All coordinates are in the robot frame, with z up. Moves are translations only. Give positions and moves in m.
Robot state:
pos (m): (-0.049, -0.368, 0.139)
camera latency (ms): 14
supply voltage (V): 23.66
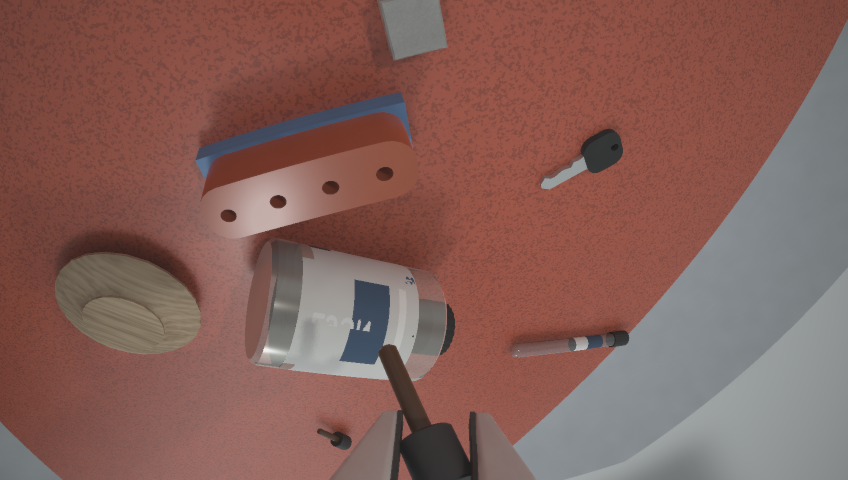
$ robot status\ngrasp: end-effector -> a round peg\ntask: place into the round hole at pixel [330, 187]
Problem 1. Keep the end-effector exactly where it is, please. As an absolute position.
(-0.049, -0.368, 0.139)
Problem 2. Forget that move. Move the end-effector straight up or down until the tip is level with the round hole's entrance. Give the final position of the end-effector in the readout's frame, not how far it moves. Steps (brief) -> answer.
Now at (-0.049, -0.368, 0.139)
Move by (0.000, 0.000, -0.055)
x: -0.049 + 0.000 = -0.049
y: -0.368 + 0.000 = -0.368
z: 0.139 - 0.055 = 0.084
So: (-0.049, -0.368, 0.084)
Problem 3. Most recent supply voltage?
23.66 V
